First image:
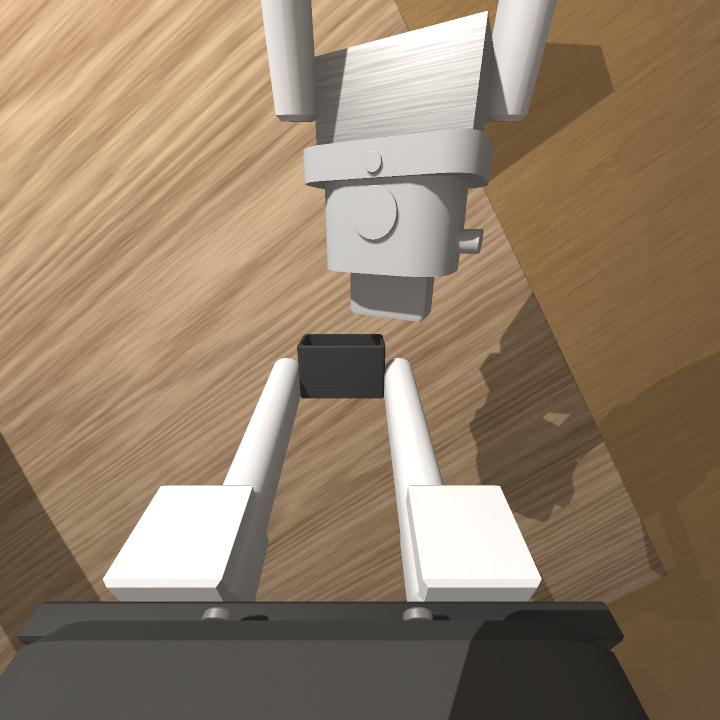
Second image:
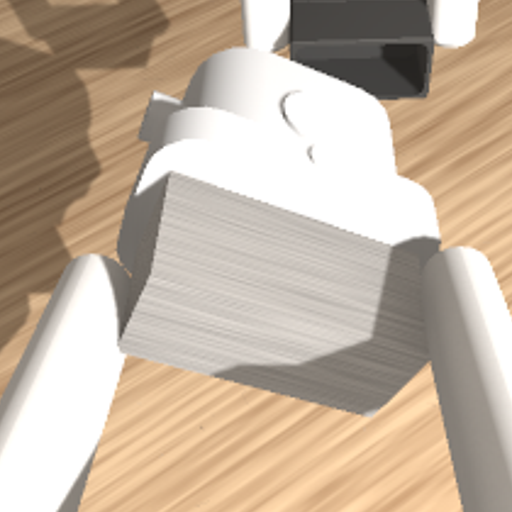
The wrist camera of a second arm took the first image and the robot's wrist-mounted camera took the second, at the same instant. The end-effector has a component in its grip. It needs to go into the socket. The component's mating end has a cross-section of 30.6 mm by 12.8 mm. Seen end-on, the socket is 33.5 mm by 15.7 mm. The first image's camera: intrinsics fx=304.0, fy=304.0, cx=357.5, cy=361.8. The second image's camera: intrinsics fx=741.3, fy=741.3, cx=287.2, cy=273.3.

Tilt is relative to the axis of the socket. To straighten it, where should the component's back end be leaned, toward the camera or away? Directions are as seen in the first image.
It should be leaned away from the camera.

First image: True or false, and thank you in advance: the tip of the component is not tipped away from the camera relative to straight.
False

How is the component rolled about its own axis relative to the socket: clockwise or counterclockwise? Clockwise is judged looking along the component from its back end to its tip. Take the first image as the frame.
clockwise

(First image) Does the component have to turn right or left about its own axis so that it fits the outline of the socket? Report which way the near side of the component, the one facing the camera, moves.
right

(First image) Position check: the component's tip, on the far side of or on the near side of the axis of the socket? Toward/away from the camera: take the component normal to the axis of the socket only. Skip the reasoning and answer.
near side

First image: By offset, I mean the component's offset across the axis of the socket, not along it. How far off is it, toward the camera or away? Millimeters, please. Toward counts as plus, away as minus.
+3.3 mm

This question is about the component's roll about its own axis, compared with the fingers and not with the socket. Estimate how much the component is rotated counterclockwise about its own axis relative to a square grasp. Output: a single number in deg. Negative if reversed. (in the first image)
-26.2

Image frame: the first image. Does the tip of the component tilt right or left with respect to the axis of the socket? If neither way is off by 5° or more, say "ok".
ok

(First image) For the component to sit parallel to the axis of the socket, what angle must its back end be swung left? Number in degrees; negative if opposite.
+0.3
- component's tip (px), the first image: [390, 313]
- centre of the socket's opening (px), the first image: [342, 339]
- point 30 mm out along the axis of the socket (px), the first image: [340, 267]
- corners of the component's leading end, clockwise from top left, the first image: [351, 312], [364, 306], [429, 314], [421, 322]
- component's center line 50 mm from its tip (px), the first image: [397, 169]
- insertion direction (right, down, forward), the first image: [0.00, 0.93, 0.36]
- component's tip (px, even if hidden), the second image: [282, 90]
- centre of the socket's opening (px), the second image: [360, 72]
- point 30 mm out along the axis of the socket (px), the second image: [368, 149]
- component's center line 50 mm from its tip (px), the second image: [277, 234]
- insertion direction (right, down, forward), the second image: [0.01, -0.77, 0.64]
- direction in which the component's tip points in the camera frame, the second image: [0.01, -0.74, 0.68]
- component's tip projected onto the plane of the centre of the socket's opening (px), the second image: [283, 61]
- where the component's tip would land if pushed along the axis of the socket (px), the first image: [389, 342]
